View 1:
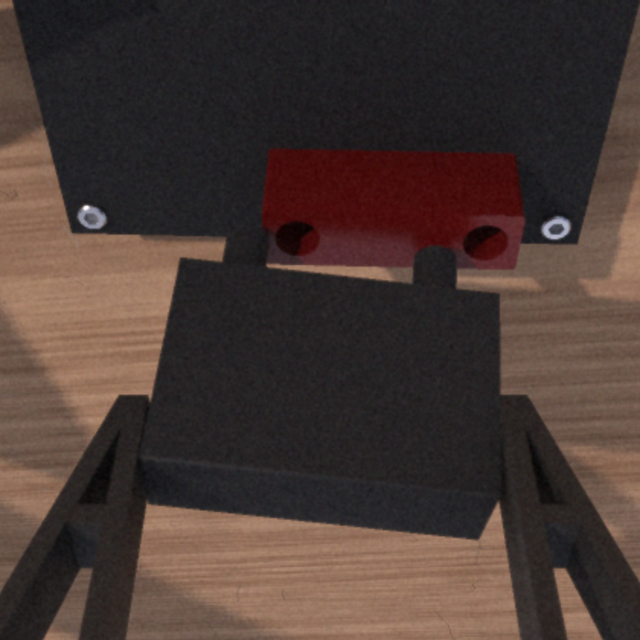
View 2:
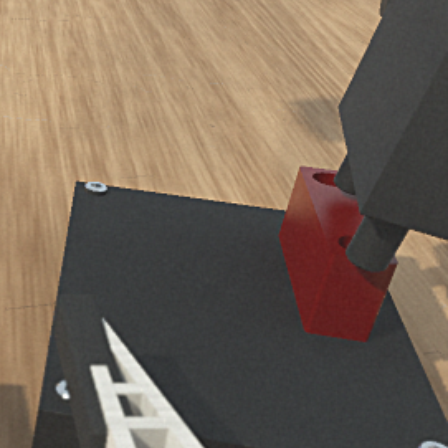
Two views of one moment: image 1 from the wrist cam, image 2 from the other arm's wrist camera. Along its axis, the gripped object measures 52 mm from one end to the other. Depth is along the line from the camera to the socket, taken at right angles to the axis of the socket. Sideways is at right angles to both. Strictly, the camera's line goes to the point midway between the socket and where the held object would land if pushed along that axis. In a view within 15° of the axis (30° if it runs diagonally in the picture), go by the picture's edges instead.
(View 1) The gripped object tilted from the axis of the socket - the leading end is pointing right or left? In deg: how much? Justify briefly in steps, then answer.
Leading end at (342, 247)
50 mm back along its center line: (318, 489)
If it were straight, that would be at (334, 467)
The difference has a component of 16.9 px left
At about 6.48 px/mm, that's 16.9 / 6.48 = 2.6 mm
Its rear end leans asin(2.6 / 50) = 3° that way, so its leading end points right
Answer: 3° right
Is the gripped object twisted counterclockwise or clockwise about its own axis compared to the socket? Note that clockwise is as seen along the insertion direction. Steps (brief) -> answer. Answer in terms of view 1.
Across its leading end, its midline runs from (227, 234) to (456, 260)
Matched to the socket, that would run from (228, 240) to (457, 254)
So it's rolled about 5° clockwise
Answer: clockwise
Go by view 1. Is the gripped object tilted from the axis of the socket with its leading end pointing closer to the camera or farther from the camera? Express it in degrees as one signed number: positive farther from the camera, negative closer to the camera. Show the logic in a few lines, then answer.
Leading end at (342, 247)
50 mm back along its center line: (318, 489)
If it were straight, that would be at (334, 467)
The difference has a component of 24.8 px farther from the camera
At about 3.82 px/mm, that's 24.8 / 3.82 = 6.5 mm
Its rear end leans asin(6.5 / 50) = 7° that way, so its leading end points closer to the camera
Answer: -7
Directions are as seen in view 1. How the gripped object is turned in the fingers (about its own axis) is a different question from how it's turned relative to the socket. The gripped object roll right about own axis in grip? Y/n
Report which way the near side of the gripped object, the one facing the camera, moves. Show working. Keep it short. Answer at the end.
Across its leading end, its midline runs from (227, 234) to (456, 260)
Square in the fingers, that would run from (228, 240) to (457, 254)
So it's rolled about 4° right
Answer: yes
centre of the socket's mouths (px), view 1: (391, 241)
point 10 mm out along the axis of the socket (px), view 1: (391, 278)
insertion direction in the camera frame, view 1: [0.04, -0.79, 0.62]
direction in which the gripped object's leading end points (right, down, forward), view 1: [0.08, -0.86, 0.51]
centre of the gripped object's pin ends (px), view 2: (356, 222)
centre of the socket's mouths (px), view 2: (344, 210)
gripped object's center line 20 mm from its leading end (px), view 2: (404, 135)
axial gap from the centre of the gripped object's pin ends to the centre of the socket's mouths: 1.3 mm
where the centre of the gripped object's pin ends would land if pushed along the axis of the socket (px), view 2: (354, 228)
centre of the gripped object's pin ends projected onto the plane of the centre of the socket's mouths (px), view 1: (342, 242)
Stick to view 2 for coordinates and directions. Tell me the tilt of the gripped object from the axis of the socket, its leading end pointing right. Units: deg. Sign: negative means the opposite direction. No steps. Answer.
-8
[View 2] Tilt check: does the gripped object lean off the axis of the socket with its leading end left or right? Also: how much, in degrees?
8° left
